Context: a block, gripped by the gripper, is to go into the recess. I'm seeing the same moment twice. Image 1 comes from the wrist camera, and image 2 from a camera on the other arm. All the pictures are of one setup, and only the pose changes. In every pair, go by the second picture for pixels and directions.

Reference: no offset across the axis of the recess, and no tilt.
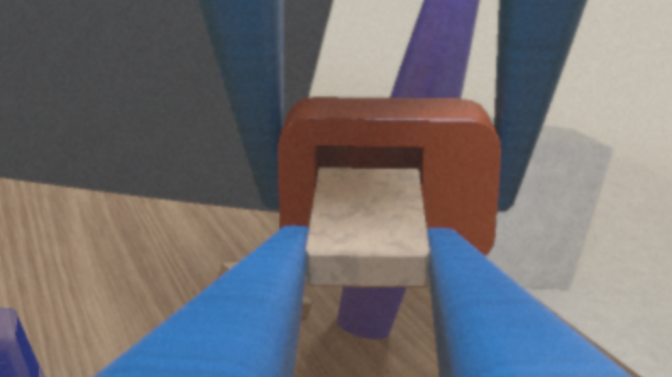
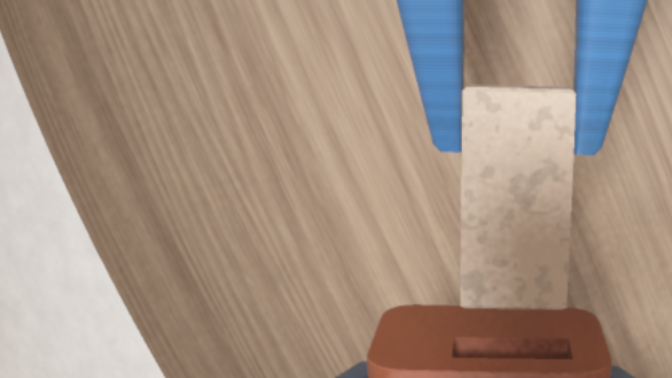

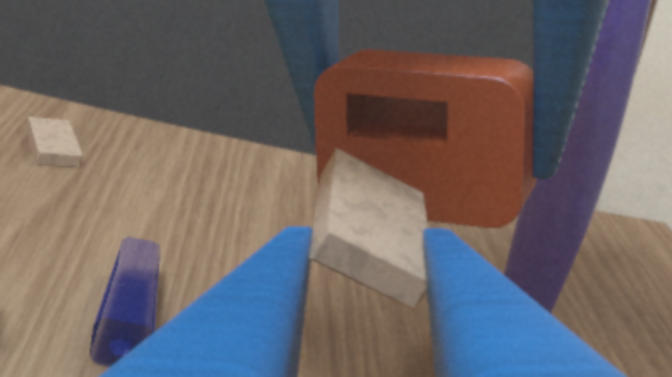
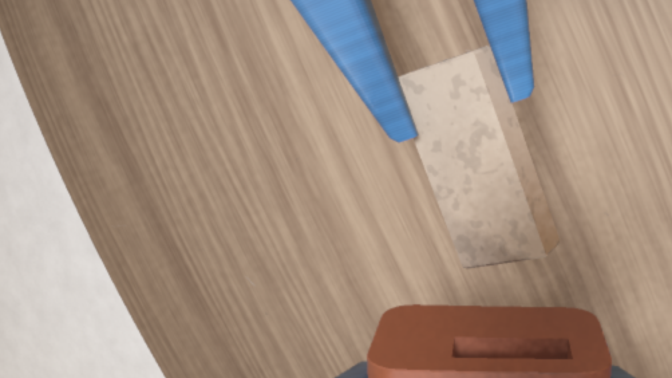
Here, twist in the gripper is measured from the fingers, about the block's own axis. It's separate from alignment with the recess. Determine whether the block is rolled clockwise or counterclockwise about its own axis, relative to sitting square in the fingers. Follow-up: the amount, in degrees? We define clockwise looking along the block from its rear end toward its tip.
Clockwise, 28°
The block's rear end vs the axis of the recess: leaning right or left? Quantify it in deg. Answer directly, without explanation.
Left, 21°
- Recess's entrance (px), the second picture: (511, 348)
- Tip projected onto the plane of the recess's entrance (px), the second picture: (509, 330)

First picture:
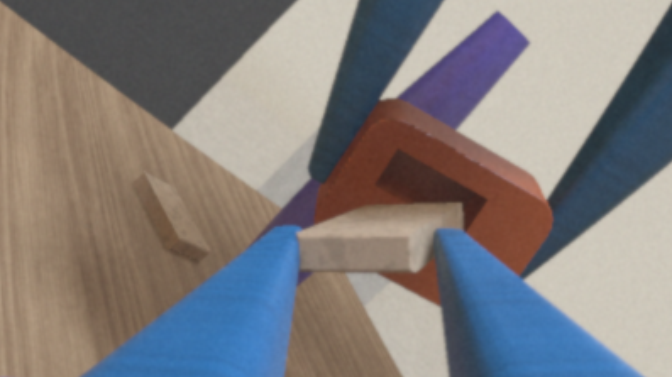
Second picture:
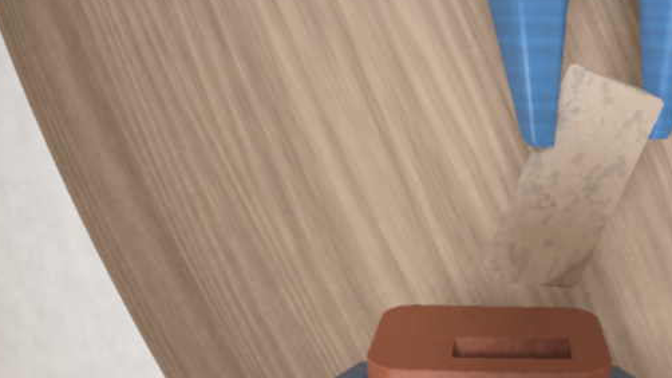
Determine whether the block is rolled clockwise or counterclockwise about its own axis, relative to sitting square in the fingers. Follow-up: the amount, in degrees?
Counterclockwise, 4°
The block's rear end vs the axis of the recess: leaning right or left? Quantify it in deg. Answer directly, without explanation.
Right, 22°
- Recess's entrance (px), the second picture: (511, 348)
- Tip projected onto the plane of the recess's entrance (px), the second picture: (527, 342)

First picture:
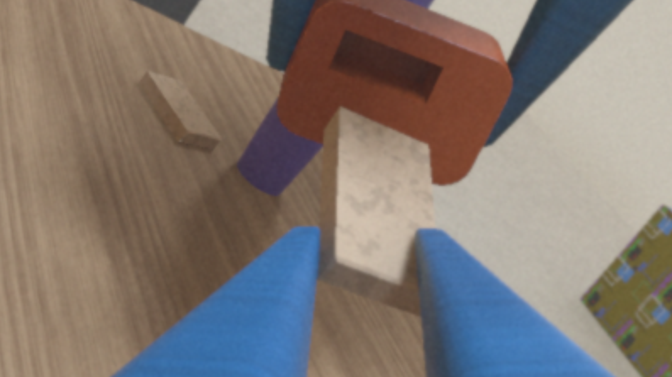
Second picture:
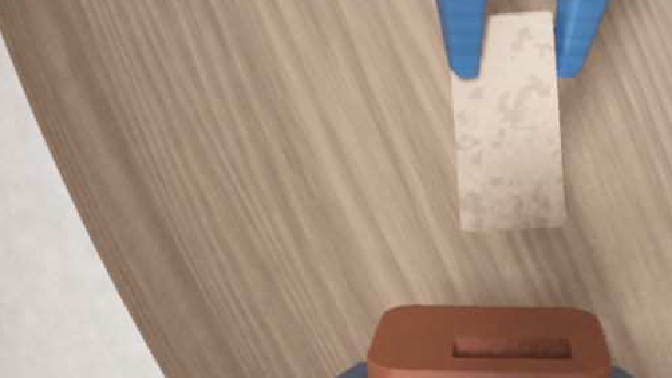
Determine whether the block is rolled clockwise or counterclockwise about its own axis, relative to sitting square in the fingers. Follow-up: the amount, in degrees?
Clockwise, 28°
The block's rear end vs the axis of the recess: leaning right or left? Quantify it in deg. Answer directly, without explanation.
Left, 5°
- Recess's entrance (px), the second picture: (511, 348)
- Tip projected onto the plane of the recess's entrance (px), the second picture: (512, 336)

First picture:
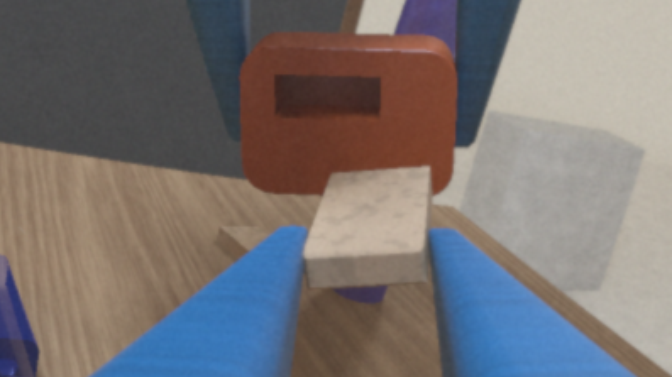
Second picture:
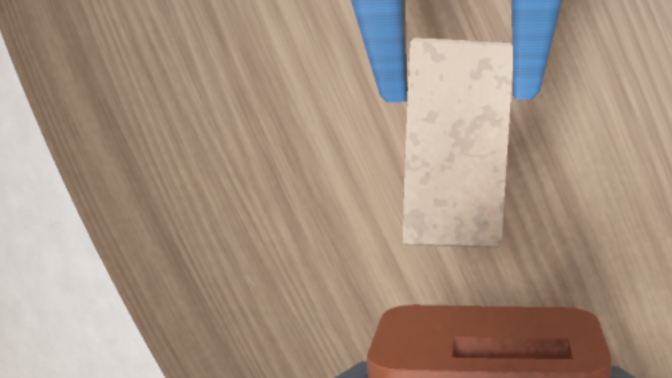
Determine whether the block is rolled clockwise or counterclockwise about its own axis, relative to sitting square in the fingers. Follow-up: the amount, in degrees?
Counterclockwise, 7°
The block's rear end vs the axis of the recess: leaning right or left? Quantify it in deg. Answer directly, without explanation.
Right, 2°
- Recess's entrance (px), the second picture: (511, 348)
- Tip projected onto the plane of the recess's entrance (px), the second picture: (450, 321)

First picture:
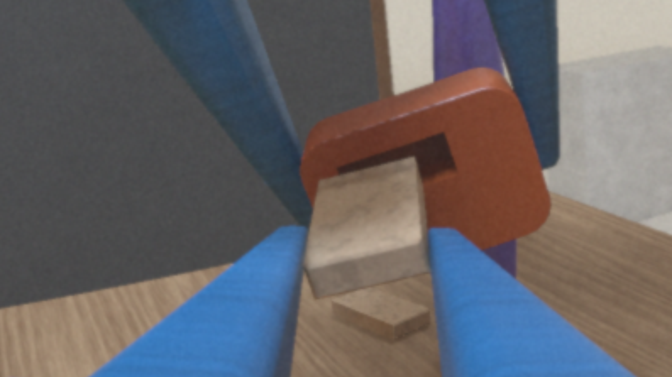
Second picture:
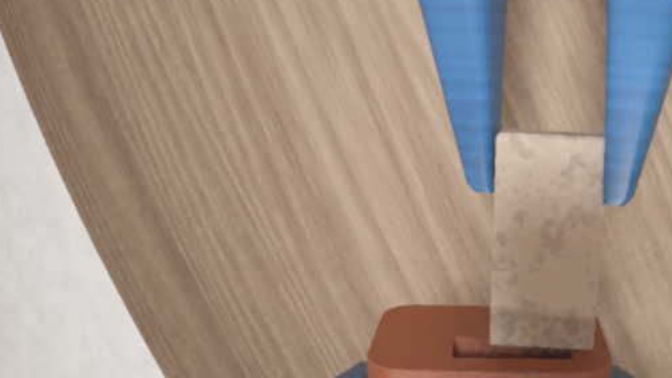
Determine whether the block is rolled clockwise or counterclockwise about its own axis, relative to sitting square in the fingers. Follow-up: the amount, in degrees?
Counterclockwise, 16°
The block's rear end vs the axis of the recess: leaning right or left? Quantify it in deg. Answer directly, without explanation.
Right, 1°
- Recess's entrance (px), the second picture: (511, 348)
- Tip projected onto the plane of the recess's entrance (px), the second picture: (541, 348)
